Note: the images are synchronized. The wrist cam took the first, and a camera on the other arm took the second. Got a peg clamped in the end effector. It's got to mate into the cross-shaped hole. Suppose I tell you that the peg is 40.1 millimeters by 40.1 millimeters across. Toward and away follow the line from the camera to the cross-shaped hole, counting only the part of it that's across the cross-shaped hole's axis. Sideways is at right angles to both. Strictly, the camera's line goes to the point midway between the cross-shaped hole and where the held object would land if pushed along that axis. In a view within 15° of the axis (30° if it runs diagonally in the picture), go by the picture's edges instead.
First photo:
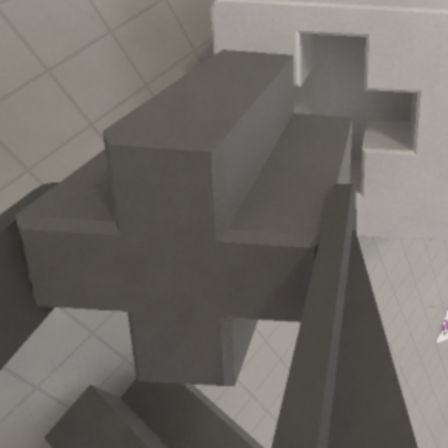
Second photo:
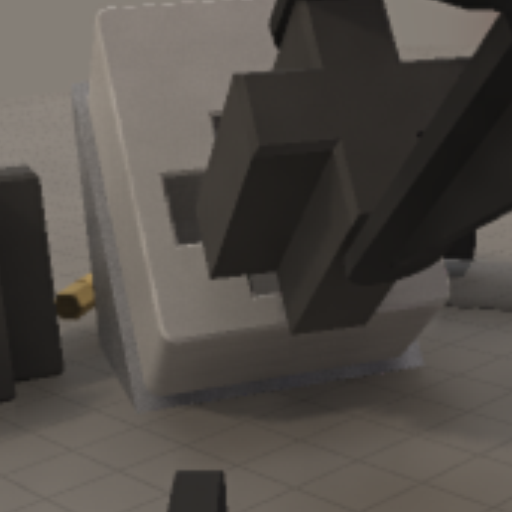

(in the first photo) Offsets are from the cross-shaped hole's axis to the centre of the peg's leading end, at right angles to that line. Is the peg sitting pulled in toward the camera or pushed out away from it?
Pushed out away from the camera, 7.3 mm.
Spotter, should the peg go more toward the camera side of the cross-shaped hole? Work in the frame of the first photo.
Yes
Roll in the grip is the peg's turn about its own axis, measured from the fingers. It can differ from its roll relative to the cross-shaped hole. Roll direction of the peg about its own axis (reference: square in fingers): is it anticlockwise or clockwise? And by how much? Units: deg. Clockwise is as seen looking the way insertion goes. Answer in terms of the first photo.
Clockwise, 4°
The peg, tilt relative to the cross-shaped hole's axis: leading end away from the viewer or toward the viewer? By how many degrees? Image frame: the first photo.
0°
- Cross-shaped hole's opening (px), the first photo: [331, 119]
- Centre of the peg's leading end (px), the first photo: [261, 139]
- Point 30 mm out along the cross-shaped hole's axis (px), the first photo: [313, 173]
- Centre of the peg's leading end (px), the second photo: [304, 235]
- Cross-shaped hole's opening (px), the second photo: [269, 197]
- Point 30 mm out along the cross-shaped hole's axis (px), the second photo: [299, 121]
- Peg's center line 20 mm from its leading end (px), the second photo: [327, 186]
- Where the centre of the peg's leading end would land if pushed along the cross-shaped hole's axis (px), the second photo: [292, 260]
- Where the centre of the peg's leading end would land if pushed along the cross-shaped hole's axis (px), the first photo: [273, 121]
